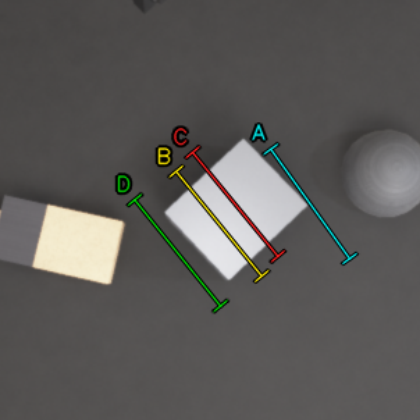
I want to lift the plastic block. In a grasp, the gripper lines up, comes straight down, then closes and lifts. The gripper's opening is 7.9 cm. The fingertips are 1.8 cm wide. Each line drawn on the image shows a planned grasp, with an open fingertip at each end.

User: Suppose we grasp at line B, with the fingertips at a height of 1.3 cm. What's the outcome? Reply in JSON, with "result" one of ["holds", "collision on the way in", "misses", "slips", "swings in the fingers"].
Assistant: {"result": "holds"}
